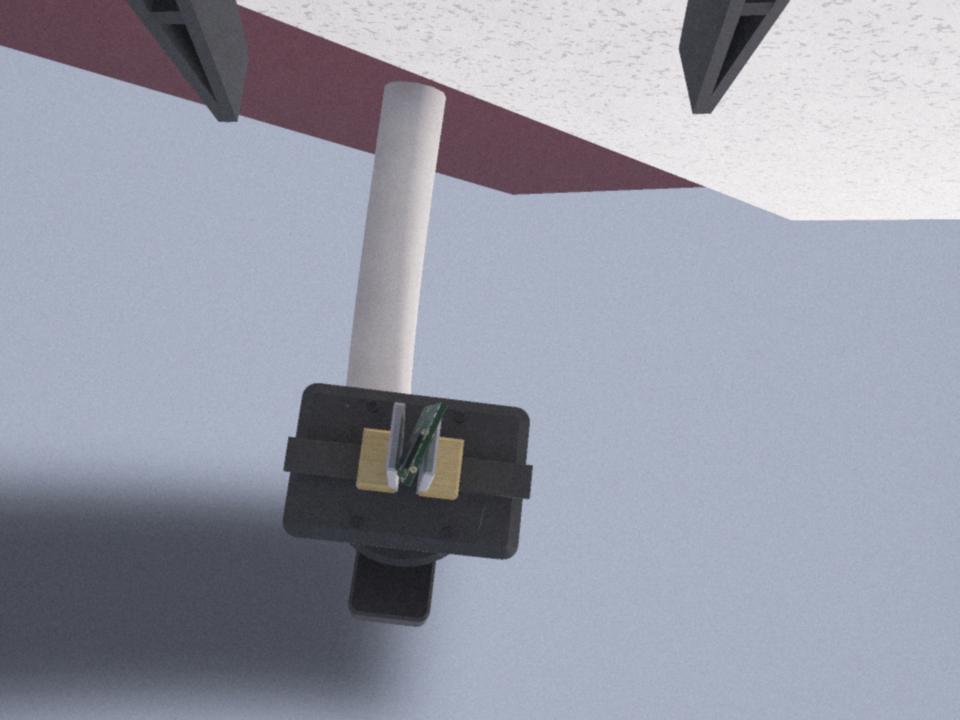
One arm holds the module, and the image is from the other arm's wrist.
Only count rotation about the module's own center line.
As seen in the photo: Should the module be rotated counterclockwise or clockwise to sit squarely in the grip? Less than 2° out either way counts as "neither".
Counterclockwise

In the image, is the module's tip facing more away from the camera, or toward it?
Toward
